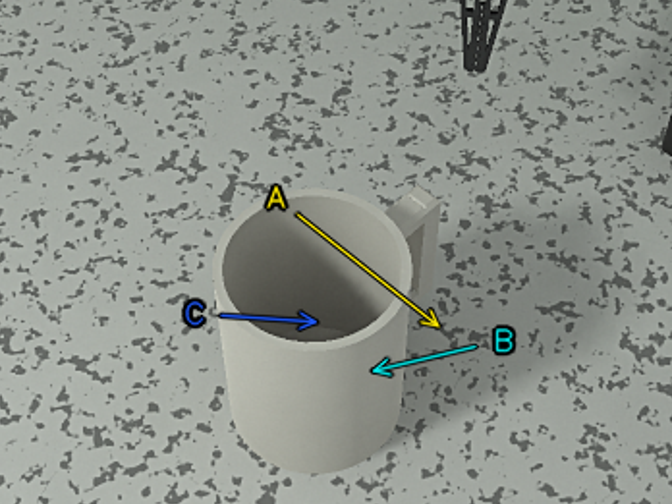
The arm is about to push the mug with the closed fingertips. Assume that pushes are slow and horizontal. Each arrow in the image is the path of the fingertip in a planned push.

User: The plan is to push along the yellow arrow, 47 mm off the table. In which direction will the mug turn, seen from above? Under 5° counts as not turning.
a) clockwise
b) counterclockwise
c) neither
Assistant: a

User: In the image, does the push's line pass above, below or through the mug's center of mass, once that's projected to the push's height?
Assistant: Above it

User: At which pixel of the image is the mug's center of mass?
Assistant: (325, 335)

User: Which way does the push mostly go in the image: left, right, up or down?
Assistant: right

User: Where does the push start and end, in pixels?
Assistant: From (297, 214) to (437, 325)
